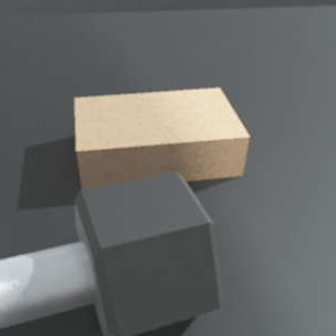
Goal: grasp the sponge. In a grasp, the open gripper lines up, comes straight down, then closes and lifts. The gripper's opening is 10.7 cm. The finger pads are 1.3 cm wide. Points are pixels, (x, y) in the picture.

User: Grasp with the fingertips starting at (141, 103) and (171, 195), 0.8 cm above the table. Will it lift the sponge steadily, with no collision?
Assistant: Yes
